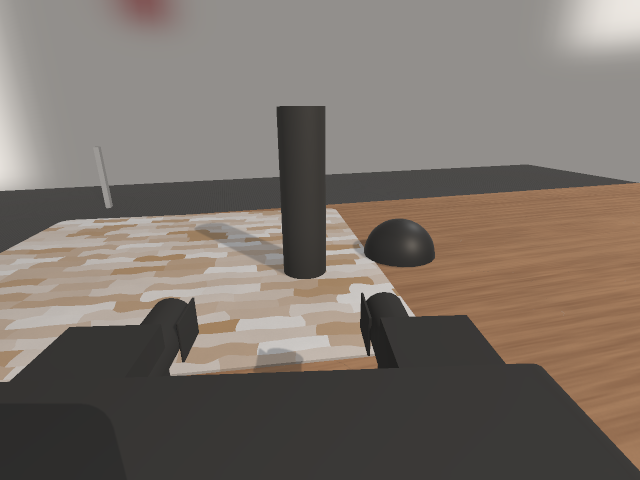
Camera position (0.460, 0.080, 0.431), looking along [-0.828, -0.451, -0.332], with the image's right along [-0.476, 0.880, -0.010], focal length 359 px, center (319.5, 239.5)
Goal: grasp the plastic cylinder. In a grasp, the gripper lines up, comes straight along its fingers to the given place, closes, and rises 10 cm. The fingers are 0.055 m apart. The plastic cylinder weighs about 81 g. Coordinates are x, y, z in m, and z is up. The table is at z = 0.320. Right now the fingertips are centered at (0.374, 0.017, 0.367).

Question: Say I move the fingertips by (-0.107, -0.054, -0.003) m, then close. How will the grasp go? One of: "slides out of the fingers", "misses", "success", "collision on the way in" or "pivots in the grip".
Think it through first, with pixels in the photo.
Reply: Open fingertips: (262, 221) and (346, 220)
Their height above the table: 0.045 m
Way in: clear.
Between the pads: nothing. They close 0.005 m short of it.
Answer: misses

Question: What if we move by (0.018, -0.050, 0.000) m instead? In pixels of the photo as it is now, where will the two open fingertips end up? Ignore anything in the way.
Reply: (57, 304) and (213, 300)

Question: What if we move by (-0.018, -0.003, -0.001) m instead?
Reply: (227, 293) and (371, 289)

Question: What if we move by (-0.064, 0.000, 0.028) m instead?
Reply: (295, 195) and (415, 193)

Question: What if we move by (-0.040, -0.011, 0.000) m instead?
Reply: (248, 266) and (372, 263)

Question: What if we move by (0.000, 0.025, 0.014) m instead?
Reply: (253, 294) and (441, 289)

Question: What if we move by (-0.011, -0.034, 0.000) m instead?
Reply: (157, 281) and (294, 277)
